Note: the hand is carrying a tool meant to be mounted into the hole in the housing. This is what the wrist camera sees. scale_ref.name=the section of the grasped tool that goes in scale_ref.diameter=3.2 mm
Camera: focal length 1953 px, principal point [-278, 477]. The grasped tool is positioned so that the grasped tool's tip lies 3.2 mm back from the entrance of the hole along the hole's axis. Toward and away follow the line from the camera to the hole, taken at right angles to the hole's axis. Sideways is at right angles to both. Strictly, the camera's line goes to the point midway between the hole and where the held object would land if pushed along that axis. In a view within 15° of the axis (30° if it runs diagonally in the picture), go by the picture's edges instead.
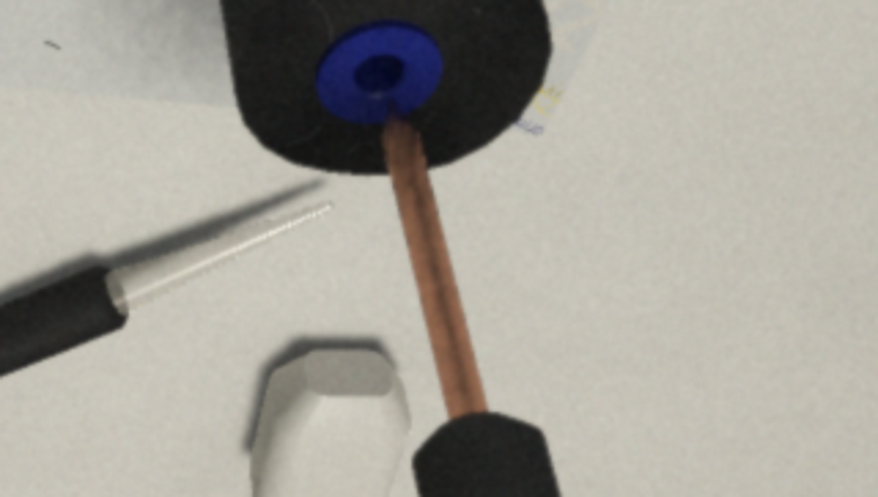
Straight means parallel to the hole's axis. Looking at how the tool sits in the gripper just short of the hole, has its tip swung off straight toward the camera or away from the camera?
Its tip has swung 9° toward the camera.
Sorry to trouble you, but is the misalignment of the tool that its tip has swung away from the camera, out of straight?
No
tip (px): [390, 99]
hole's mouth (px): [379, 76]
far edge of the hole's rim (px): [383, 94]
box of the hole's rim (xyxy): [354, 57, 404, 95]
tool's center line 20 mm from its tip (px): [434, 275]
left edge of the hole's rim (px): [354, 83]
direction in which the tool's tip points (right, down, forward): [-0.01, -0.85, 0.52]
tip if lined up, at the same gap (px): [384, 99]
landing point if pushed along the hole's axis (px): [385, 76]
